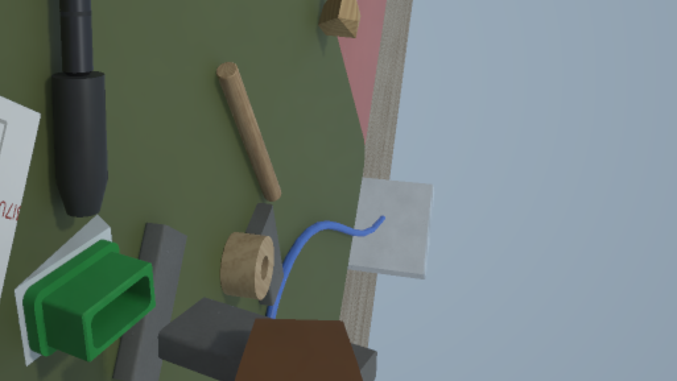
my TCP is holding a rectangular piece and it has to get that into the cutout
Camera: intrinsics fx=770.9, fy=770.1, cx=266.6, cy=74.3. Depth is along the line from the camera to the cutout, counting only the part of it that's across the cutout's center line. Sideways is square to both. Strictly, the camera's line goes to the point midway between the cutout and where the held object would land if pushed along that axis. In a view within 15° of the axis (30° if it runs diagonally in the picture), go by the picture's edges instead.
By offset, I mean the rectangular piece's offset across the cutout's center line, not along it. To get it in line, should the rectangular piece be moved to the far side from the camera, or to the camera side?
To the camera side, 6.1 mm.

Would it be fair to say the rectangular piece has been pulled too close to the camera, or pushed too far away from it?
pushed

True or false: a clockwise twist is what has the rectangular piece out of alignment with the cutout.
True

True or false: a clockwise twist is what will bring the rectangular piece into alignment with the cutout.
False

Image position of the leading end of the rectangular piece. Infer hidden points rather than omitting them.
x=183, y=326

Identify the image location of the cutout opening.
x=122, y=310

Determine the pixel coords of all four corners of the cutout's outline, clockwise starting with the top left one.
x=90, y=318, x=148, y=272, x=151, y=304, x=94, y=352

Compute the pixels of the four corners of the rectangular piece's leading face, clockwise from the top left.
x=157, y=331, x=206, y=295, x=206, y=322, x=158, y=360

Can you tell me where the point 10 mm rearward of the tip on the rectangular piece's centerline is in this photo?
x=223, y=340

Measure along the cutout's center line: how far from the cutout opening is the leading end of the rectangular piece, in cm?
1.16 cm
